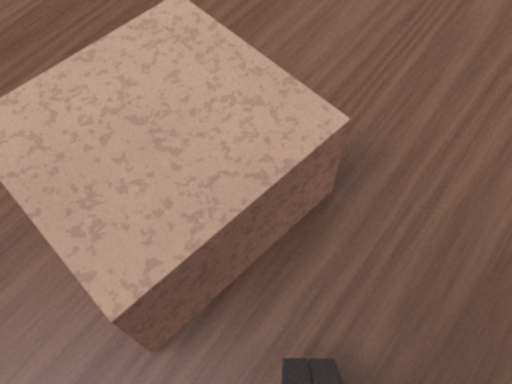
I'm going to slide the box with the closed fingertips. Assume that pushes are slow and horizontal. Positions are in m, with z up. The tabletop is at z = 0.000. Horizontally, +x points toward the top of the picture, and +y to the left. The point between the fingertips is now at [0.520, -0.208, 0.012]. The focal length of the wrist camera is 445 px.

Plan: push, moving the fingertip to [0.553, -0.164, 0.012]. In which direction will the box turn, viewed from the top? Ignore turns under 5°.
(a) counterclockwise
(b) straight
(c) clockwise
c

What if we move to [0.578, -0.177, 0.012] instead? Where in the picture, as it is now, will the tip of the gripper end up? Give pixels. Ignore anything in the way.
[196, 177]

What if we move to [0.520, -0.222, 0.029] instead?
[386, 370]
